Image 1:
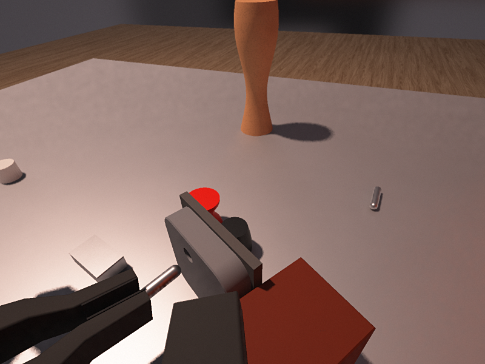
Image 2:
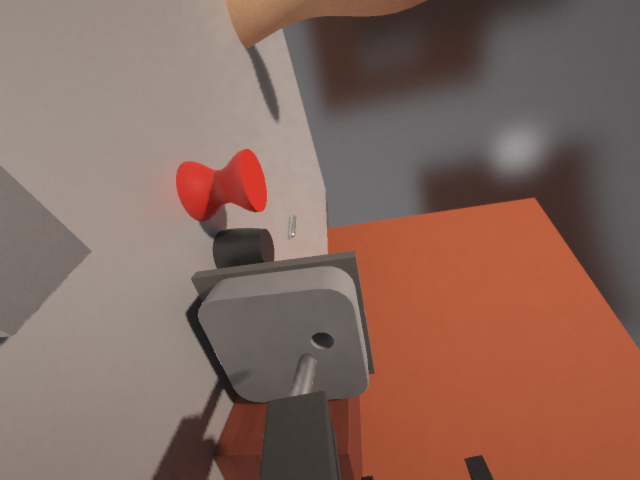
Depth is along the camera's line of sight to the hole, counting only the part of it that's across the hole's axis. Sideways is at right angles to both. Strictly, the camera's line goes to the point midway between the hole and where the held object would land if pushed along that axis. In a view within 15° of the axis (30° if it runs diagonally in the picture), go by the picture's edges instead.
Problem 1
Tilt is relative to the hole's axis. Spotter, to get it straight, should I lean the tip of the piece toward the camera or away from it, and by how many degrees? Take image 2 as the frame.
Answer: Away from the camera, 4°
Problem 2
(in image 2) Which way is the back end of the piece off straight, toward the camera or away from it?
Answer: Away from the camera, by 4°.
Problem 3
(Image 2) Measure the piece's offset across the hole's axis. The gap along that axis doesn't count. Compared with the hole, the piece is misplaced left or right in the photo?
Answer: Left
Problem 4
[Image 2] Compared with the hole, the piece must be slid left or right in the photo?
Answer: Right
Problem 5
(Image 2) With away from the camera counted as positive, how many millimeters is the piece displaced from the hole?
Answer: 1.7 mm
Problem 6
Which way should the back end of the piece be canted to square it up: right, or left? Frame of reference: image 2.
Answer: It should be canted right.
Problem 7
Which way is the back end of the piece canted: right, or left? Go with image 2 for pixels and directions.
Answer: It's canted left.
